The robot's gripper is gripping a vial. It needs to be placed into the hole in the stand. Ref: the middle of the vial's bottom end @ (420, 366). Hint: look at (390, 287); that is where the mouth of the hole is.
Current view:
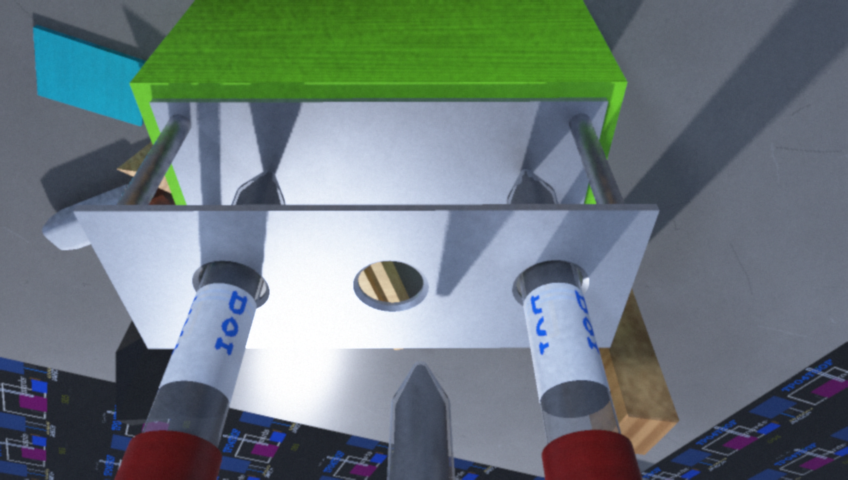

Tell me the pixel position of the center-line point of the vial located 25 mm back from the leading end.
(420, 469)
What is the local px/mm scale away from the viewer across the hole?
3.3
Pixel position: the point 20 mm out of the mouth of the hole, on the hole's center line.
(386, 370)
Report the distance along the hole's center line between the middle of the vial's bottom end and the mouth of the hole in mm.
7.2 mm
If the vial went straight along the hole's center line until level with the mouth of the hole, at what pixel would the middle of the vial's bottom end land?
(420, 339)
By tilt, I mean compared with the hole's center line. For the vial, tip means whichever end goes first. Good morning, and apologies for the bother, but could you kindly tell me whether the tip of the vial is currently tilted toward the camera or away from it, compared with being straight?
Away
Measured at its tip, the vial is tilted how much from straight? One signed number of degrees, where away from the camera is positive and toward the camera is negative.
+10°
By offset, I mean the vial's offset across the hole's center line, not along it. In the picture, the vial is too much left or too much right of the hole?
Too much right
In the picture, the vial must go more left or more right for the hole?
More left
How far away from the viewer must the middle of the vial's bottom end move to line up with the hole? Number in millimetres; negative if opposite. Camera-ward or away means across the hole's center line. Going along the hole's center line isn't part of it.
-16.8
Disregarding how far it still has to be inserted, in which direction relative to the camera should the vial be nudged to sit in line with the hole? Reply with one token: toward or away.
toward
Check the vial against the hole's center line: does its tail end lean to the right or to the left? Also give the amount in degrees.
0°
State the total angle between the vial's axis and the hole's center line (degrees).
10°
